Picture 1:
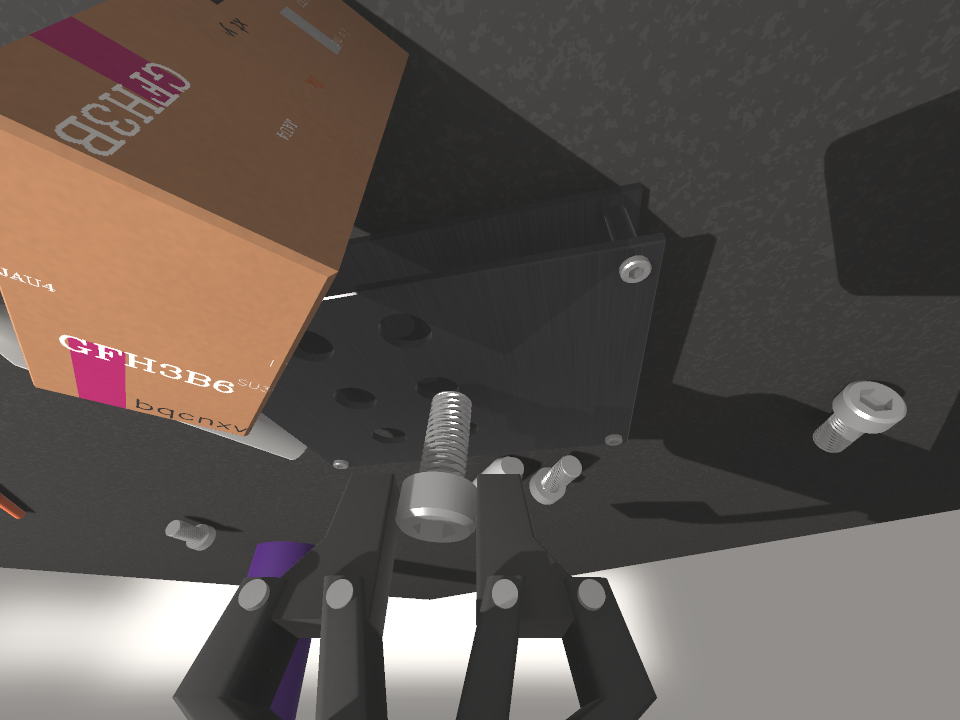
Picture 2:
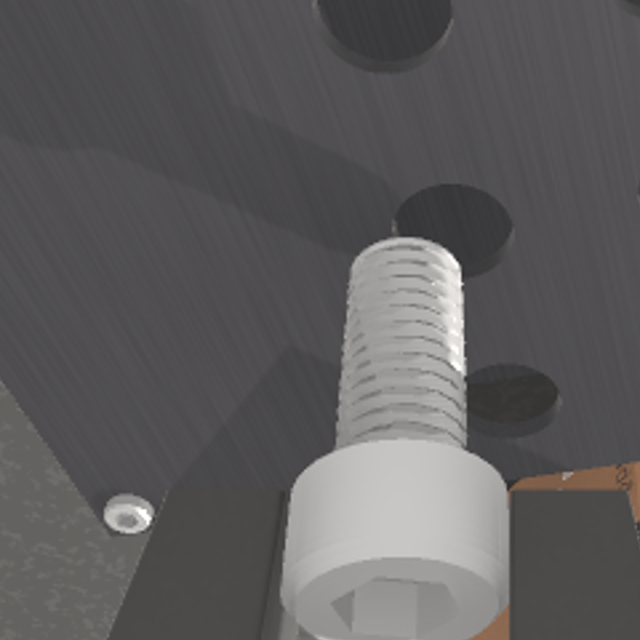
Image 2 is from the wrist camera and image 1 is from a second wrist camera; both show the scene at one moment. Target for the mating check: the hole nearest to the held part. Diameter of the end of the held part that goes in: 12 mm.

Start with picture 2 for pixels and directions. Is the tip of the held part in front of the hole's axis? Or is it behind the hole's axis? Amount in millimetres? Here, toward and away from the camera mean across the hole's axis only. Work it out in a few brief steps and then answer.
Picture 2: tip at [406, 274], hole at [453, 233]
Picture 1: tip at [452, 402], hole at [437, 389]
Let g be the gap along the axis, d the offset away from picture 2's camera, and s the offset to the right in picture 2
s ≈ -4.5 mm
In picture 2 it looks 4.7 mm out along the axis: 0.62 g + 0.79 d + 0.02 s = 4.7
In picture 1 it looks 3.6 mm out along the axis: 0.84 g - 0.54 d = 3.6
Solving: g = 5.4 mm, d = 1.8 mm
Answer: behind, 1.8 mm

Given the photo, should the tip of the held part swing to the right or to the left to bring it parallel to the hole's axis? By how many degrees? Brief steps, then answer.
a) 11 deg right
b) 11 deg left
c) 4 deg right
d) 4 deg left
Tip at [406, 274]
30 mm back along its center line: [399, 536]
If it were straight, that would be at [374, 511]
The difference has a component of 26.8 px to the right
At about 12.11 px/mm, that's 26.8 / 12.11 = 2.2 mm
Its back end leans asin(2.2 / 30) = 4° that way, so its tip points to the left
Answer: c

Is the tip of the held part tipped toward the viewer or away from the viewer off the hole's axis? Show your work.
If it were straight, the held part would be seen about 41° from end-on
It's seen about 47° from end-on
Its back end leans 47 - 41 = 6° away from the viewer, so its tip points toward the viewer
Answer: toward
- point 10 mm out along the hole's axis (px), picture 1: [435, 418]
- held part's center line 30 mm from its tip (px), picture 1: [438, 502]
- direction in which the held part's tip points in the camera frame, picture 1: [0.06, -0.72, 0.69]
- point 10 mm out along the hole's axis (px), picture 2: [448, 294]
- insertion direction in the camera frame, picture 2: [0.00, -0.58, 0.82]
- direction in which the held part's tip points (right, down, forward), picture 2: [-0.06, -0.67, 0.74]
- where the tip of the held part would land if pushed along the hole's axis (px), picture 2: [410, 241]
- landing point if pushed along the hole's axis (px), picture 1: [452, 386]

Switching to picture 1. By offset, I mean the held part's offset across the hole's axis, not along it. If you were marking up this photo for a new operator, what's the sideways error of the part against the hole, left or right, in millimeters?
Right, 4.6 mm

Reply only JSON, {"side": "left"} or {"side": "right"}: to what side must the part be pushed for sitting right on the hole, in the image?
{"side": "left"}

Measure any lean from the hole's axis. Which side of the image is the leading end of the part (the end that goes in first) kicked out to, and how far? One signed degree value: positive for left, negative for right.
-4°

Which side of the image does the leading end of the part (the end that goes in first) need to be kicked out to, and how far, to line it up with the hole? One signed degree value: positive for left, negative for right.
4°
